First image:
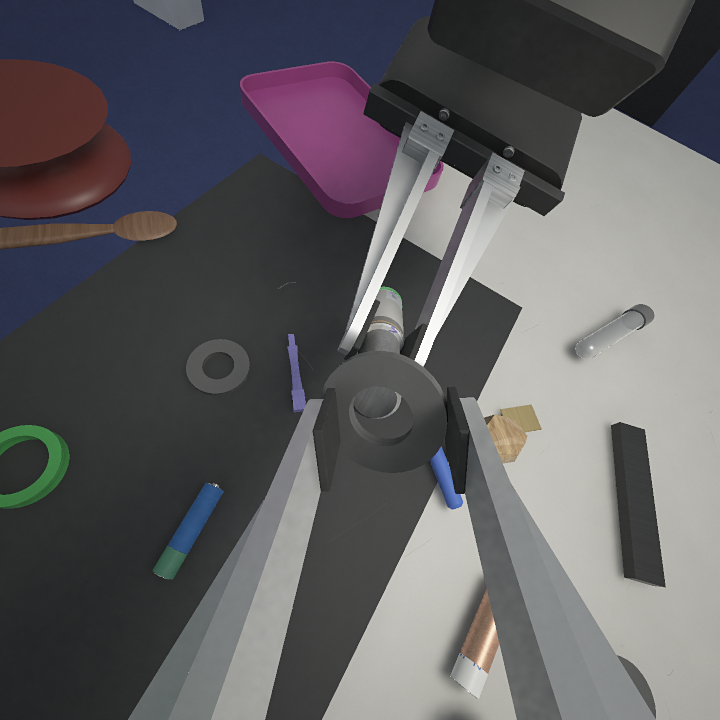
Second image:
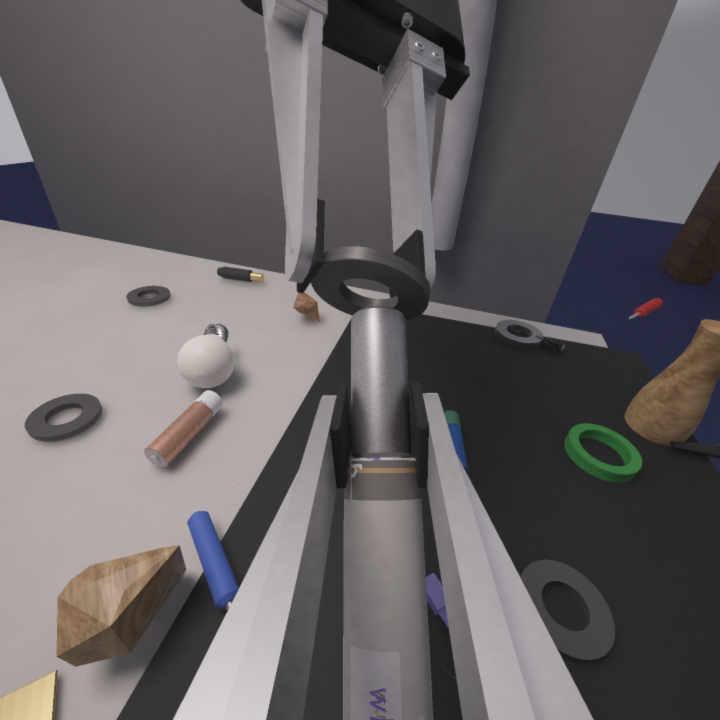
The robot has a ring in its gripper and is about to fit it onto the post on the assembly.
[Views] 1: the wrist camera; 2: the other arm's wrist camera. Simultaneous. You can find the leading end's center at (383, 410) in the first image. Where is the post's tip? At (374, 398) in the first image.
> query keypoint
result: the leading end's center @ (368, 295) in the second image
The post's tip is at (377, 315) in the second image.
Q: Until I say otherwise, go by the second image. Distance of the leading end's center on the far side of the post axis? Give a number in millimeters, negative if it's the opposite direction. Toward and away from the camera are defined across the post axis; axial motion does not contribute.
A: -1.1
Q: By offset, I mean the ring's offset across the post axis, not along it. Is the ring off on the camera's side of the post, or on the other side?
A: the camera's side
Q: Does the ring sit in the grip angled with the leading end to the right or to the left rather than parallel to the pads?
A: left
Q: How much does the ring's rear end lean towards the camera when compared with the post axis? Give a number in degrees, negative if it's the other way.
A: -1.5
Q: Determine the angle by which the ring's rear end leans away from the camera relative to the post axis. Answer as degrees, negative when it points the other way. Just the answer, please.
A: 1.5
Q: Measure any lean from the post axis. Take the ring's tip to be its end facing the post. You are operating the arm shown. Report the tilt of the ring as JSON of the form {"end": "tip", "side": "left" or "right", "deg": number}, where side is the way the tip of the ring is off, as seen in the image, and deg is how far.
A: {"end": "tip", "side": "left", "deg": 13.3}
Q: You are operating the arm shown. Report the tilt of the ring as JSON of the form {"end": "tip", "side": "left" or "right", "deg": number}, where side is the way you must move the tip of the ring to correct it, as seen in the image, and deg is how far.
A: {"end": "tip", "side": "right", "deg": 13.3}
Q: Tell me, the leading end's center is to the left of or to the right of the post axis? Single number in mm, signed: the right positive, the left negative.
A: -2.8
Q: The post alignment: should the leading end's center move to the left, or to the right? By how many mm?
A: right, 2.8 mm
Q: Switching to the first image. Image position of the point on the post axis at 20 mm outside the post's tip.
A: (370, 438)
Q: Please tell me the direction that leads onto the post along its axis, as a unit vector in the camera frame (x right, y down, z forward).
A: [0.09, -0.41, 0.91]
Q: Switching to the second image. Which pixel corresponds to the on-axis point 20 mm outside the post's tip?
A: (376, 257)
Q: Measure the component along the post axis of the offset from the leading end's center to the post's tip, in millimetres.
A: 6.3 mm
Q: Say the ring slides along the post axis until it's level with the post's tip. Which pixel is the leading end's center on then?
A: (368, 314)
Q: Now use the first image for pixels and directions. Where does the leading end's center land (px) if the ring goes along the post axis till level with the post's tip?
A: (384, 399)
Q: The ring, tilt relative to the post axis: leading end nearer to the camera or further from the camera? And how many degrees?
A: further, 3.6°
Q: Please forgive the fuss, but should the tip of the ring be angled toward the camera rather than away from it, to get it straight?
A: Yes
